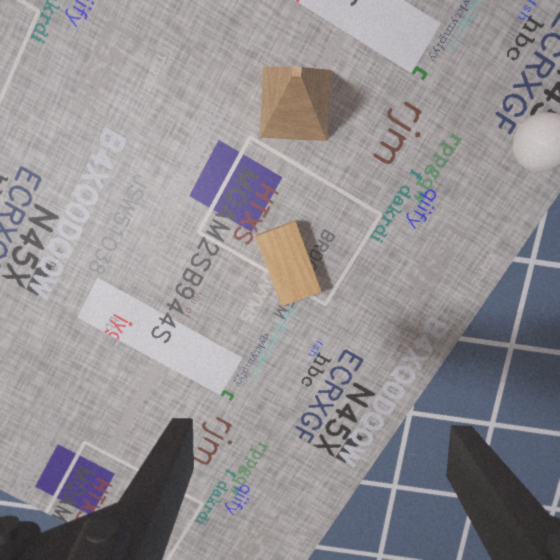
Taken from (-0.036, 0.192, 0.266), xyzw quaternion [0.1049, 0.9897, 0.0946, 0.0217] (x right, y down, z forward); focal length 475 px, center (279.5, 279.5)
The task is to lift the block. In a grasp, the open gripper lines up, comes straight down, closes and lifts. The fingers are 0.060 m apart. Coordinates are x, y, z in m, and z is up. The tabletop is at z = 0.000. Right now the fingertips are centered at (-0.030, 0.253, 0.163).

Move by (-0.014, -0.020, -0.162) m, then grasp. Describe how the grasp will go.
A finger hits the block on the way in.

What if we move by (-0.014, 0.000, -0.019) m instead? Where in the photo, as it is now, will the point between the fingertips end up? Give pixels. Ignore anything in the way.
(367, 400)

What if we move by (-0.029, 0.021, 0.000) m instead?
(454, 505)

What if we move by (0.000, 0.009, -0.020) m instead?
(322, 437)
